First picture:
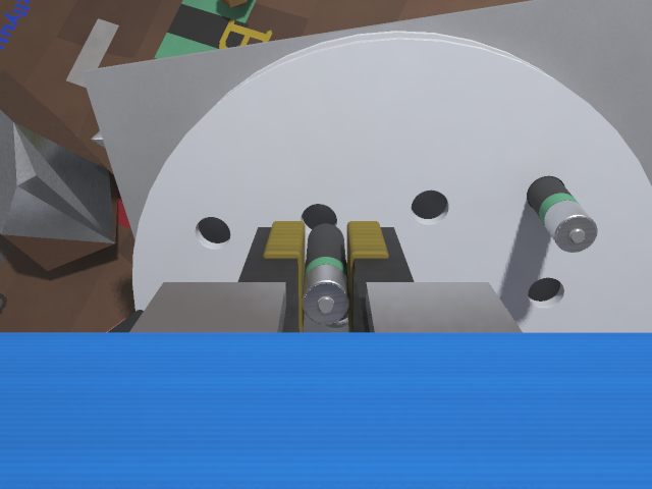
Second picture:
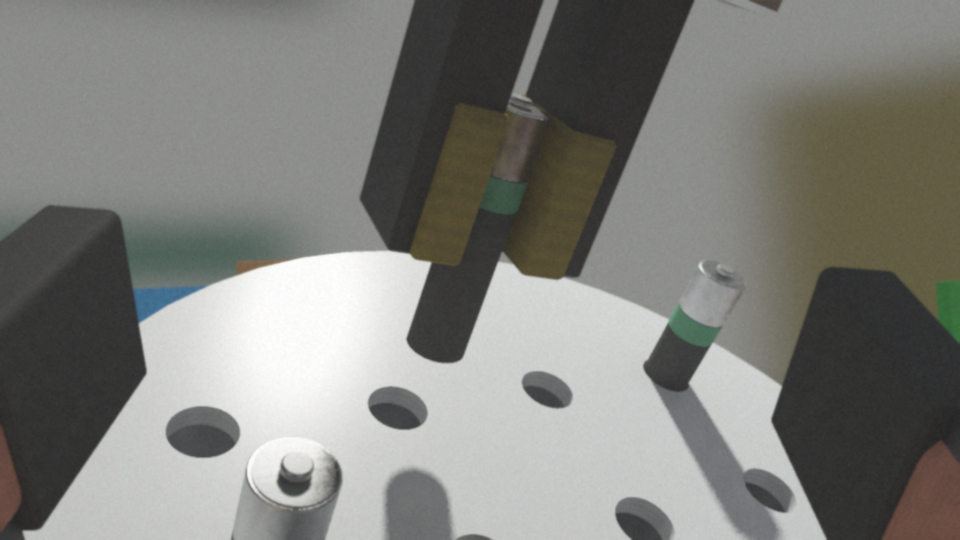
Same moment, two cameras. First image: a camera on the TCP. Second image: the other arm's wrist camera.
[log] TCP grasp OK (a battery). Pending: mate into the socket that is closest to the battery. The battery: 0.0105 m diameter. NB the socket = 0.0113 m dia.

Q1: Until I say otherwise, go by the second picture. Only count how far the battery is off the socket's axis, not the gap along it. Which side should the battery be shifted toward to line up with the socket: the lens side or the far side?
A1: the lens side
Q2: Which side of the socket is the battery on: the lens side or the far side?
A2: the far side
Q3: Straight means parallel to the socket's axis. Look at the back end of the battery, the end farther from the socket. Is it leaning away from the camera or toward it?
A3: Away
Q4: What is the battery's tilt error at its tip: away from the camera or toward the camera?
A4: The tip is off by 8° toward the camera.
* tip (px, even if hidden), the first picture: x=325, y=240
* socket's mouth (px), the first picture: x=319, y=220
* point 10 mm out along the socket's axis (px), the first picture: x=316, y=234
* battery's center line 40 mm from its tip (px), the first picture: x=325, y=296
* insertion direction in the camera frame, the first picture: [0.06, -0.43, 0.90]
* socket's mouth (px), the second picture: x=397, y=407
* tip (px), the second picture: x=434, y=348
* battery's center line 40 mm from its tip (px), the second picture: x=510, y=130
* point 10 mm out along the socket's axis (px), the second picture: x=412, y=366
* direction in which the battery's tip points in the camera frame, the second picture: [-0.31, 0.87, 0.38]
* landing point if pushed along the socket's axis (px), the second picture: x=413, y=407
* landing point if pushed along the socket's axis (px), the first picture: x=328, y=220
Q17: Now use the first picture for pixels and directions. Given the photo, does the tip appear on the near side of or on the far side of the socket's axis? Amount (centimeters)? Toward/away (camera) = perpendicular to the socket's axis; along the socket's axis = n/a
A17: near side, 0.05 cm
